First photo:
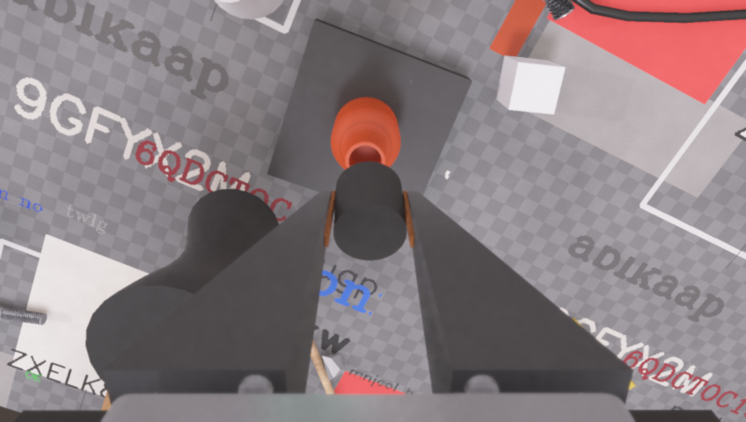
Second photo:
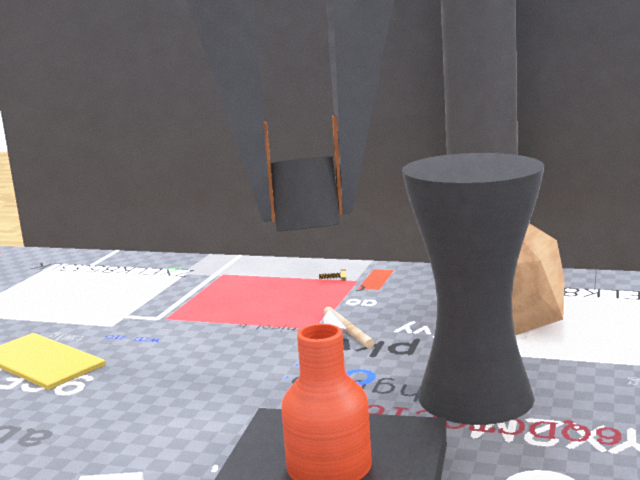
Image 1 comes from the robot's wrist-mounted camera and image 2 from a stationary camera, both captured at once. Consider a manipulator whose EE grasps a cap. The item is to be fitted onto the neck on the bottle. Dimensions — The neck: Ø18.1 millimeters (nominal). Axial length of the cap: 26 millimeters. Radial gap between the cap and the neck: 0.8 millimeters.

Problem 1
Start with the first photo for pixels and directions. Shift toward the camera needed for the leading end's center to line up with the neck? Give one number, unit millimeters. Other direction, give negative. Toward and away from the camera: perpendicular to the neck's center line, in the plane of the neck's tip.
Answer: -3.3

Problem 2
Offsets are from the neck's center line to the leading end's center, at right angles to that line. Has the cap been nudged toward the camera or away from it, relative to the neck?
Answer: Toward it
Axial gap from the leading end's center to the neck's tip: 43.9 mm
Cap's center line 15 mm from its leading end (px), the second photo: (304, 188)
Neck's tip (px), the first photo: (365, 161)
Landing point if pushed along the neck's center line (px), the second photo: (316, 335)
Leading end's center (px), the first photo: (368, 189)
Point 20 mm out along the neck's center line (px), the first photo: (364, 176)

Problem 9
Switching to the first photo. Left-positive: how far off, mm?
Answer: -1.6 mm

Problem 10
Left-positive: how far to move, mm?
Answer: 1.6 mm
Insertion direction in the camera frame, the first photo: [-0.01, -0.39, 0.92]
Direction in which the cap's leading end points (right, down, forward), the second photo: [0.11, 0.99, 0.04]

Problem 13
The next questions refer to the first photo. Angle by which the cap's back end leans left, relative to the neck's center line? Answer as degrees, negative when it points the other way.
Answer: -1.3
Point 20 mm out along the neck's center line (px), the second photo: (316, 284)
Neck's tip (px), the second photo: (319, 331)

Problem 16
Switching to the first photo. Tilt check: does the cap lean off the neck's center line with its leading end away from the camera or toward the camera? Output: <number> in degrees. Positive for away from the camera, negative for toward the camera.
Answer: -14.6
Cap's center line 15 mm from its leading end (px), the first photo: (369, 214)
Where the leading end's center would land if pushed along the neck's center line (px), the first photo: (368, 154)
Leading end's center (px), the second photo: (308, 227)
